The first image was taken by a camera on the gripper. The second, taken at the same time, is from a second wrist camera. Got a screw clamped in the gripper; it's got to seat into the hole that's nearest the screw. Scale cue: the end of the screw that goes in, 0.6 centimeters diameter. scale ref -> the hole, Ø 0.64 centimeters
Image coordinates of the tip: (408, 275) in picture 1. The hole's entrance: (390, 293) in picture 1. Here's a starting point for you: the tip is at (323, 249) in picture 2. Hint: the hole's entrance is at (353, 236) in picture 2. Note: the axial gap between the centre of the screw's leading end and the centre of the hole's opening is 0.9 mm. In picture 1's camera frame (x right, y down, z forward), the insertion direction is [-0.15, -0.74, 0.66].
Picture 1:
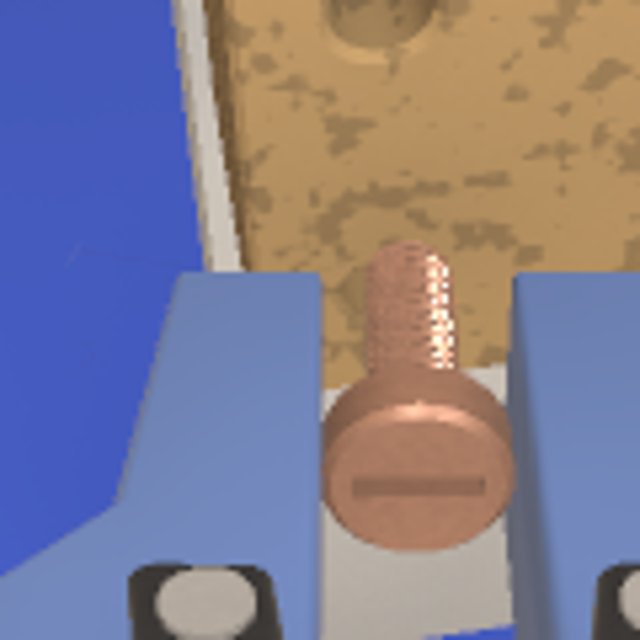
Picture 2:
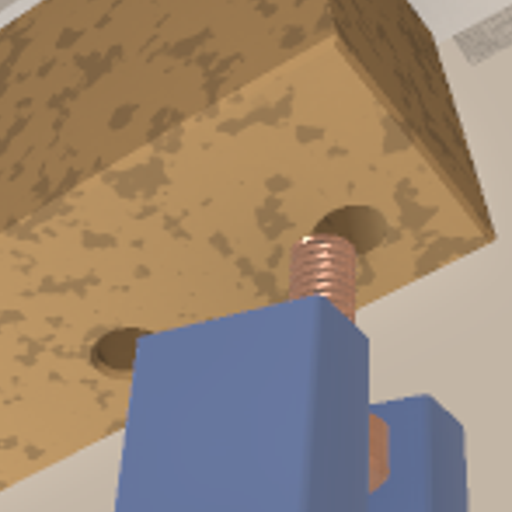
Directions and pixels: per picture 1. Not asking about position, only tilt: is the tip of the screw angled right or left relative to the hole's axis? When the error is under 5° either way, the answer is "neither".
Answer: right

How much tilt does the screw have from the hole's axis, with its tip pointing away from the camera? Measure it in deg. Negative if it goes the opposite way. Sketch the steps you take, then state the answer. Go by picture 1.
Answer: Tip at (408, 275)
20 mm back along its center line: (417, 468)
If it were straight, that would be at (466, 520)
The difference has a component of 50.0 px towards the camera
At about 9.48 px/mm, that's 50.0 / 9.48 = 5.3 mm
Its tail end leans asin(5.3 / 20) = 15° that way, so its tip points away from the camera
=> 15

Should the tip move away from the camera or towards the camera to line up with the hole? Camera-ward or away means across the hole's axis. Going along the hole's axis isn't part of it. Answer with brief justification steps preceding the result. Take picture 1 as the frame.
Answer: Picture 1: tip at (408, 275), hole at (390, 293)
Picture 2: tip at (323, 249), hole at (353, 236)
Let g be the gap along the axis, d the offset away from picture 1's camera, and s the offset to the right in picture 1
s ≈ 1.4 mm
In picture 1 it looks -0.9 mm out along the axis: 0.76 g + 0.65 d = -0.9
In picture 2 it looks 0.6 mm out along the axis: 0.71 g - 0.35 d - 0.61 s = 0.6
Solving: g = 0.9 mm, d = -2.4 mm
=> away
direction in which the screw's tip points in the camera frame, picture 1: [0.00, -0.56, 0.83]
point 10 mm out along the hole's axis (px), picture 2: (370, 319)
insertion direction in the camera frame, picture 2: [-0.11, -0.79, 0.60]
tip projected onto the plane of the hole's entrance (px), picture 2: (321, 242)
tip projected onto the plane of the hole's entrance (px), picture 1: (406, 265)
